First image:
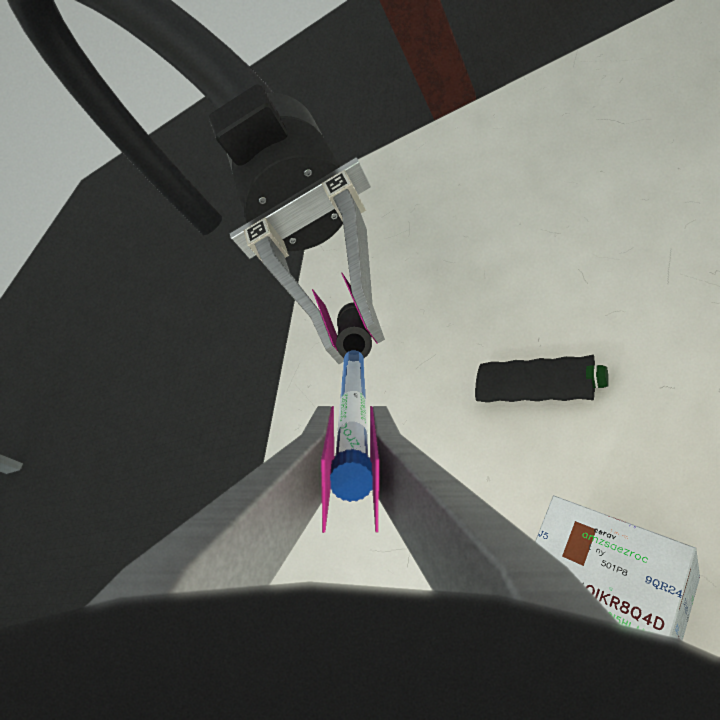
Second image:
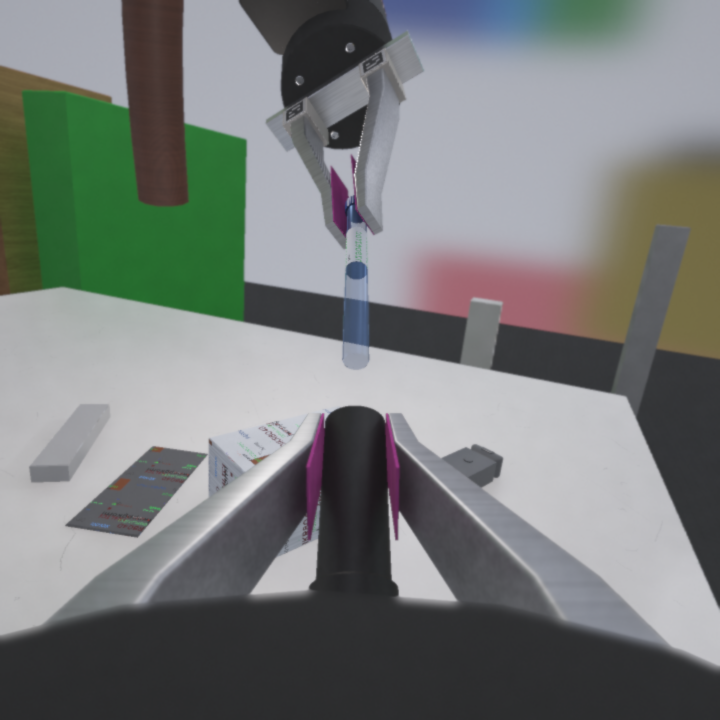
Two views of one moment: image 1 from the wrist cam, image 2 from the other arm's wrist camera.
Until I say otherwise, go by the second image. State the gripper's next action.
It's lined up and straight, so guide it straight in.

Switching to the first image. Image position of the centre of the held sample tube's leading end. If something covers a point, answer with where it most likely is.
(353, 359)

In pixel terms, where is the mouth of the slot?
(354, 344)

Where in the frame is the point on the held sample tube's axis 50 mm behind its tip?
(352, 401)

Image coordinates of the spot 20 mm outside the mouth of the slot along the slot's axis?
(353, 355)

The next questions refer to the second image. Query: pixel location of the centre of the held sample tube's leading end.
(355, 361)

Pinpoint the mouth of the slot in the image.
(355, 423)

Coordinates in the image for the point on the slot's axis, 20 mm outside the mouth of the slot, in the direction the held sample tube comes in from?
(355, 374)

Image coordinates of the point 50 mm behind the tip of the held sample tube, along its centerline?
(356, 272)

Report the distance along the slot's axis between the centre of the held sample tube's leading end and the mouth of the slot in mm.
25.5 mm

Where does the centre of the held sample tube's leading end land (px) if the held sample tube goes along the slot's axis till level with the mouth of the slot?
(355, 423)

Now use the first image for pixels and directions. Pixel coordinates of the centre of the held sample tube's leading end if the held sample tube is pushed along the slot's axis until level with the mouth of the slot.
(354, 344)
